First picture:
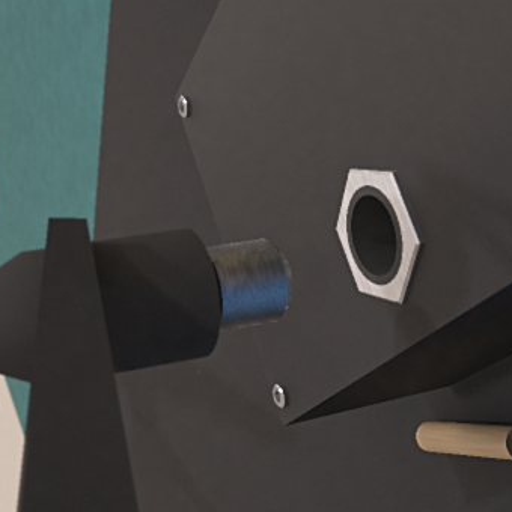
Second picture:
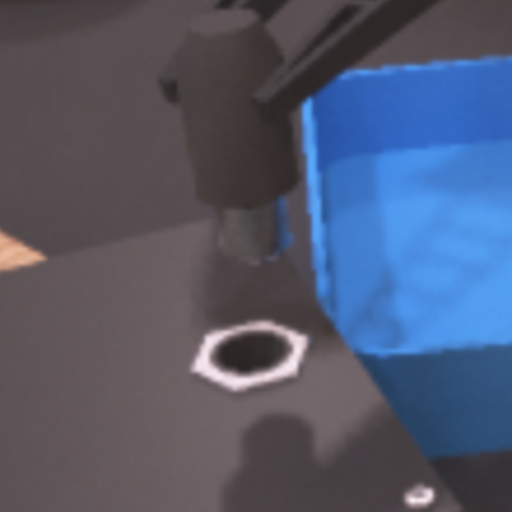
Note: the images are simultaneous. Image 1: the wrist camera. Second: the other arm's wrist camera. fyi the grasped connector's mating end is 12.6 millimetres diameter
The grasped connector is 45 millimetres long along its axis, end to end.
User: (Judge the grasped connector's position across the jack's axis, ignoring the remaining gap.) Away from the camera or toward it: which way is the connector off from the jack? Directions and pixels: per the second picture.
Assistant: away
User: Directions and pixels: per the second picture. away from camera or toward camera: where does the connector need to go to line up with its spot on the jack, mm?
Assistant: toward camera, 3.6 mm
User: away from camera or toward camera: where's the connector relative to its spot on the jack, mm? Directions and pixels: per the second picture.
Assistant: away from camera, 3.6 mm
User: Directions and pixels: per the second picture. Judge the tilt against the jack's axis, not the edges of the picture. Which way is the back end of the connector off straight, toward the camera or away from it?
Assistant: Away from the camera, by 2°.
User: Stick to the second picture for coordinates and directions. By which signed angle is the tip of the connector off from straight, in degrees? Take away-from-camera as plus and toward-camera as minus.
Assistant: -2°
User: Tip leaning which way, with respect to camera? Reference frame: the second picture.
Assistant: Toward the camera.
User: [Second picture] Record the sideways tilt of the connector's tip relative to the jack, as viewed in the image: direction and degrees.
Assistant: Right, 2°
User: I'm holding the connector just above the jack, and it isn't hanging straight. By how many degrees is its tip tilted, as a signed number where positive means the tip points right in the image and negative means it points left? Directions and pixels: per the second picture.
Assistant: 2°
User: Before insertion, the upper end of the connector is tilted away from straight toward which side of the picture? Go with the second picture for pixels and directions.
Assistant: Left
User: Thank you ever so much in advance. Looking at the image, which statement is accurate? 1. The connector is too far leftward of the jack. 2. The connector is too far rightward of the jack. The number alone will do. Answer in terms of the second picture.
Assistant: 2
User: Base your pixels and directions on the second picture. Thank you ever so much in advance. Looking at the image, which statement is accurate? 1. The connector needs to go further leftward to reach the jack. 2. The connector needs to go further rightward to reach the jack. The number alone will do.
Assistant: 1
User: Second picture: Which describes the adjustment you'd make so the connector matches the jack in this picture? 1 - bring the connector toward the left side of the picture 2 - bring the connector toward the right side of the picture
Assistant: 1
